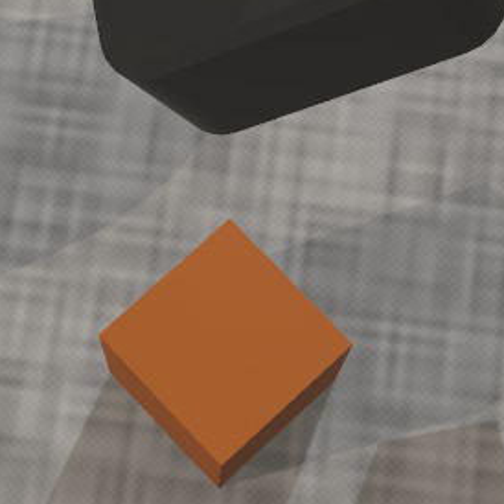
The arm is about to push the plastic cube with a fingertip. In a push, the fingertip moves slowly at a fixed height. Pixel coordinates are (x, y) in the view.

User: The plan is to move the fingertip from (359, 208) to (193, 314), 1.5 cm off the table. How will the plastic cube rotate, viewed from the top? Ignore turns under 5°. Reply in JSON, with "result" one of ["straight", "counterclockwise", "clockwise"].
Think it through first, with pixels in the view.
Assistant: In the view, it goes mostly left.
The center of mass is at (223, 359).
The push's line passes above the center of mass.
Pushing left, above the center of mass, turns it counterclockwise.
Answer: {"result": "counterclockwise"}
